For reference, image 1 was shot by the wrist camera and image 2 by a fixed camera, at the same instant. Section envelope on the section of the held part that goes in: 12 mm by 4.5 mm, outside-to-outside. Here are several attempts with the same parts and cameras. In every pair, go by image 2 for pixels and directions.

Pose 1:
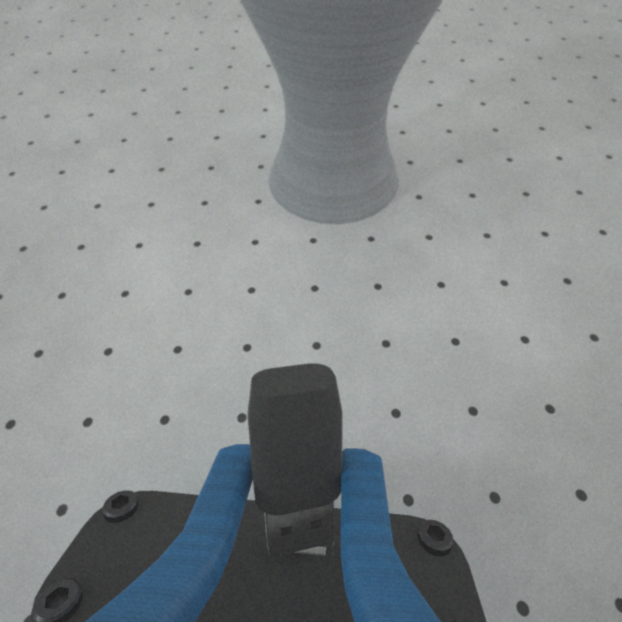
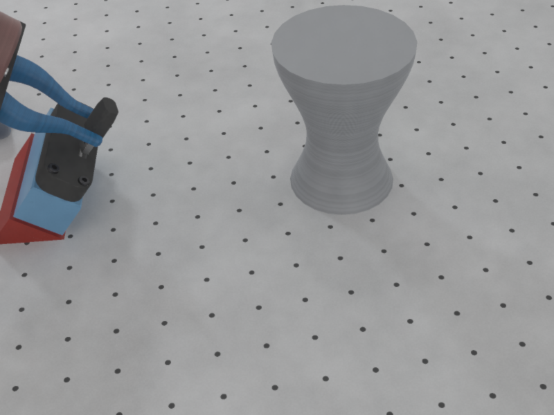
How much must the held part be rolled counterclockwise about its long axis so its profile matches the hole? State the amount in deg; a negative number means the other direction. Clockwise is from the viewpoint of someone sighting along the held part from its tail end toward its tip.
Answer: -18

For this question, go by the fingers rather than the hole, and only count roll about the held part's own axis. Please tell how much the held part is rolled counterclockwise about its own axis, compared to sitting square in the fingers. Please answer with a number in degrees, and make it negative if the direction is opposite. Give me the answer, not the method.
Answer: 18

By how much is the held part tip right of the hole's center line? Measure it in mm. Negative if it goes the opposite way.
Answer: -2
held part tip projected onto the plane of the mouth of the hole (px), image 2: [81, 149]
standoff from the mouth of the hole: 2 mm

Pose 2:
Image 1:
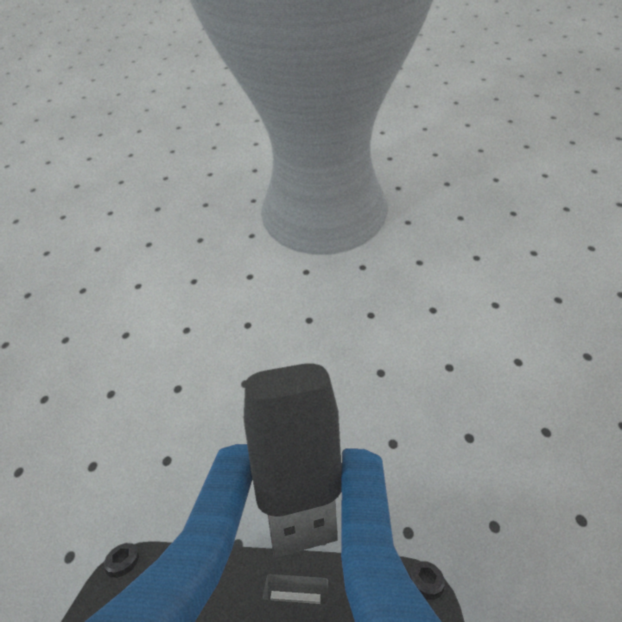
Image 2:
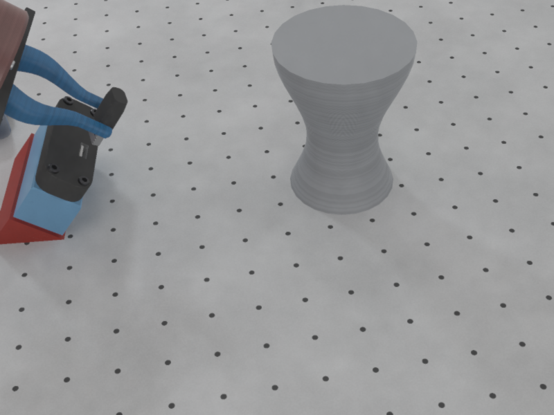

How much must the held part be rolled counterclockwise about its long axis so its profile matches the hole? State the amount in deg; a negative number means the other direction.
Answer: -18

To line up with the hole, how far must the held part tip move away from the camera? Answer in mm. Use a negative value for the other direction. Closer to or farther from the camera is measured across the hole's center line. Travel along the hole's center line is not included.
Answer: 2

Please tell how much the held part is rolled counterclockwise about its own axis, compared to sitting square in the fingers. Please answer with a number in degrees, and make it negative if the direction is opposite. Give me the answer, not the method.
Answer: 18

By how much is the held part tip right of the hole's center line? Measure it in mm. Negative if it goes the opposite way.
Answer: 1
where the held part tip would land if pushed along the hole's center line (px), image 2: [83, 152]
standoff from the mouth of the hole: 13 mm

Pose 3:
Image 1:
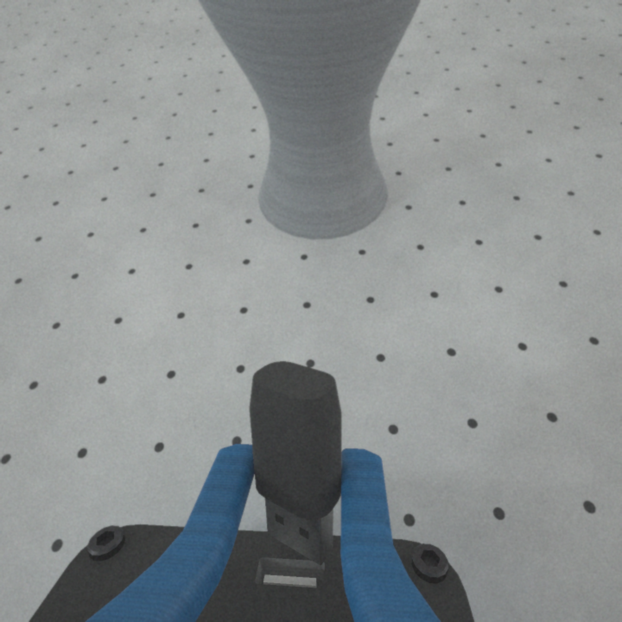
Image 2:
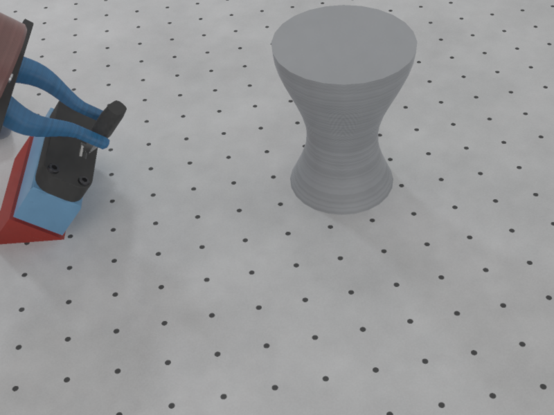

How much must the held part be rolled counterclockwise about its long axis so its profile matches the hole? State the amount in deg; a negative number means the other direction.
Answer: 28

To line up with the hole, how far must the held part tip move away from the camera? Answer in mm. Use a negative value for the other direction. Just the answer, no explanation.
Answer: 1

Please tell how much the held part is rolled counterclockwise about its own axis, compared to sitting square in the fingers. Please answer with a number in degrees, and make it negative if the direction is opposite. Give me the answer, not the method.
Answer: -28

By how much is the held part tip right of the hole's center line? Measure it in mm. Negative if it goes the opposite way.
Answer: 3
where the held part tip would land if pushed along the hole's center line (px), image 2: [86, 153]
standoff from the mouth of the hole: 5 mm

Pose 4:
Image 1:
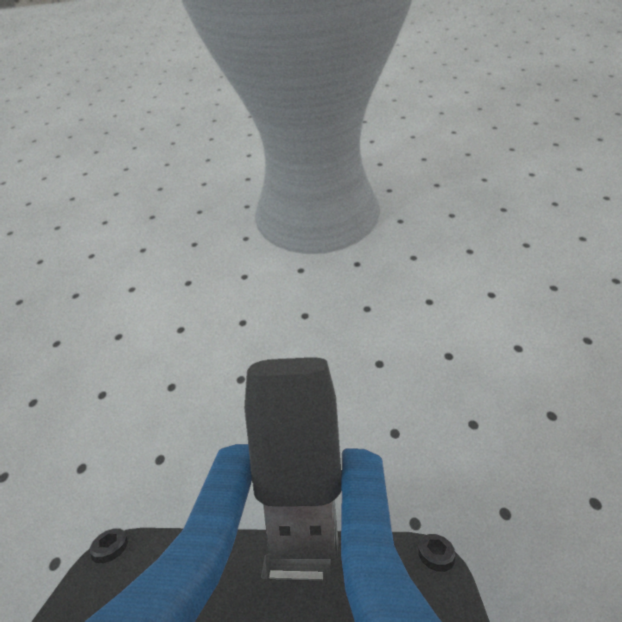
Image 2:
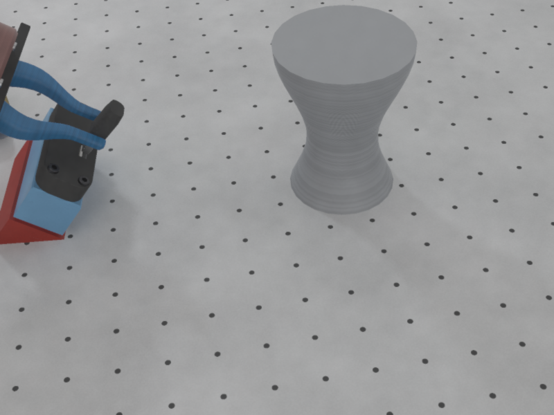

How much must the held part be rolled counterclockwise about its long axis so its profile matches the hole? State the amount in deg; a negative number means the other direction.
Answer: 1

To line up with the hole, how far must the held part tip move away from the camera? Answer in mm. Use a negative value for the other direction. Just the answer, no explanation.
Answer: 2

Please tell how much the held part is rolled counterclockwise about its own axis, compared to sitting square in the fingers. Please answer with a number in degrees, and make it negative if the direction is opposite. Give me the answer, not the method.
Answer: 0

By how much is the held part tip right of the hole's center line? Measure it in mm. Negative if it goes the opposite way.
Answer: 0
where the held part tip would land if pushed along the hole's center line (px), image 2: [82, 152]
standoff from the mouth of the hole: 5 mm

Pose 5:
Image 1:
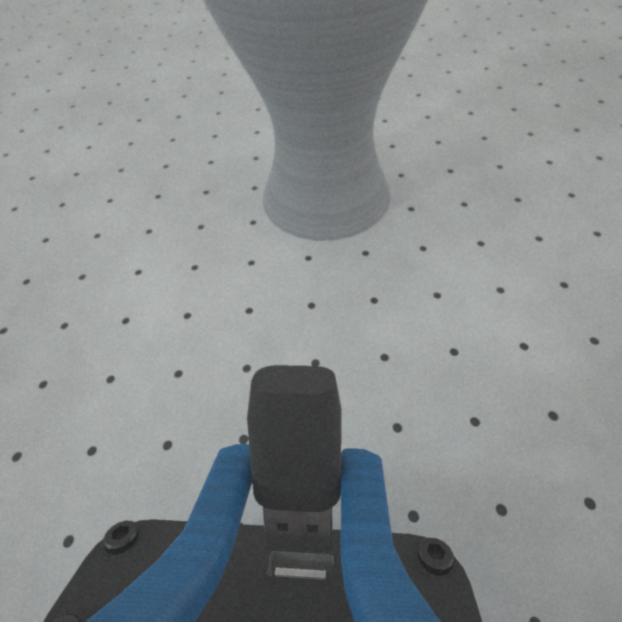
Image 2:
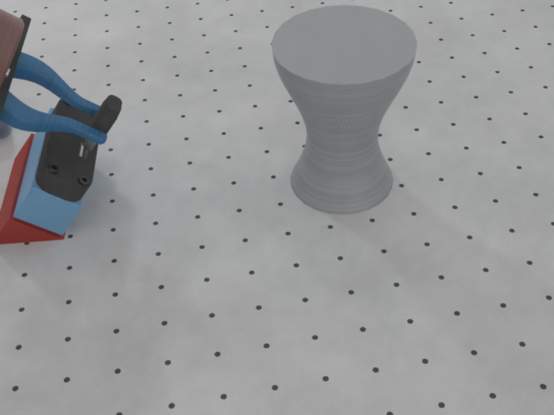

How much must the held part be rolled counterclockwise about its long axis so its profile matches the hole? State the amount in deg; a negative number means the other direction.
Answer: 0

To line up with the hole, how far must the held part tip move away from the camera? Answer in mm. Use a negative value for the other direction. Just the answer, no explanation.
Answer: 0

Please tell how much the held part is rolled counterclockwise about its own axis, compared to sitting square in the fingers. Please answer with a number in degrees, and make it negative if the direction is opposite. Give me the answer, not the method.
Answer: 0

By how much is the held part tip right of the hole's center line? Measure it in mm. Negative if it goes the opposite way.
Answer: 0
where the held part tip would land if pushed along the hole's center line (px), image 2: [83, 150]
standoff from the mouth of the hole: 6 mm
